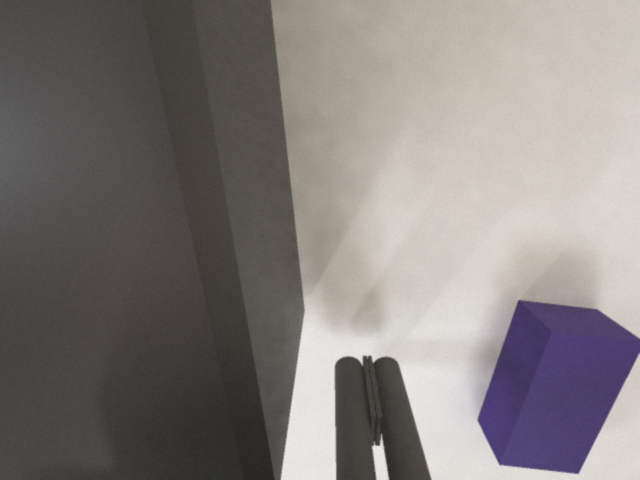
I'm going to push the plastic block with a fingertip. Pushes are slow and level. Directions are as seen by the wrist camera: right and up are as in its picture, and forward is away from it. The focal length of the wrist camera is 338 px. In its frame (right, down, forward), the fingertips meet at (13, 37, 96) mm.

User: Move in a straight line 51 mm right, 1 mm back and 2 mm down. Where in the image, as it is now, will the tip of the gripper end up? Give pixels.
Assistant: (547, 375)

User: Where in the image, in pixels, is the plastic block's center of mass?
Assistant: (548, 387)

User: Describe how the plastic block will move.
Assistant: It slides, and turns clockwise by about 30° (seen from above).
